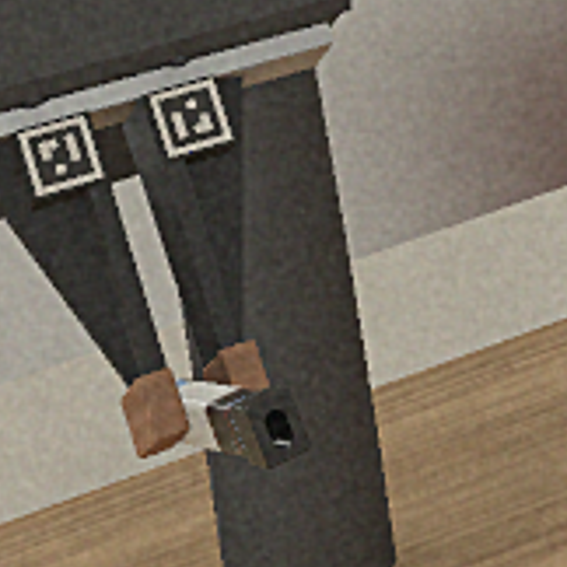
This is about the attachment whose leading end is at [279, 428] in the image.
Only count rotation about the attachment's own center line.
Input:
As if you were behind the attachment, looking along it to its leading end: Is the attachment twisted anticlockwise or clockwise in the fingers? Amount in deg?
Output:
clockwise, 7 degrees
